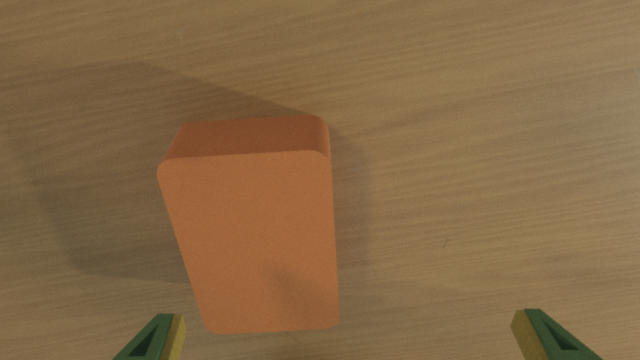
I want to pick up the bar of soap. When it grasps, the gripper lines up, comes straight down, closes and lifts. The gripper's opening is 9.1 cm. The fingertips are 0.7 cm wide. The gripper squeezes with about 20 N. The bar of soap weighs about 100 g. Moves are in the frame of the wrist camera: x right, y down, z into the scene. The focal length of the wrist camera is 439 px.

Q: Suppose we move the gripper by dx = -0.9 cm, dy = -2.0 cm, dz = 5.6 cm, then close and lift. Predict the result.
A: A finger hits the bar of soap on the way in.
